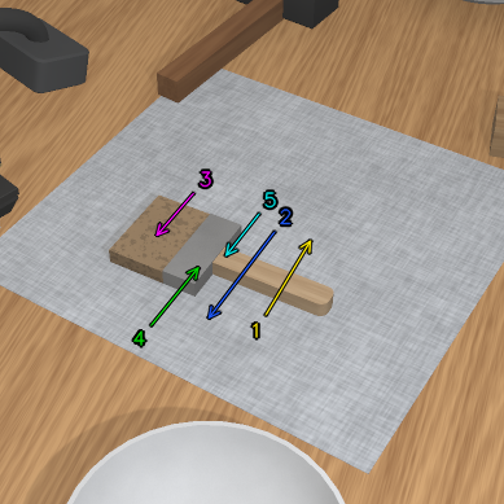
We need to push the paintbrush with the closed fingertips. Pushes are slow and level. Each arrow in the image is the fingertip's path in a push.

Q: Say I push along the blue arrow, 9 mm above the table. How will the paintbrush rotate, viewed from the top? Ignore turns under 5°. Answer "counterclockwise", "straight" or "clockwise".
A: clockwise
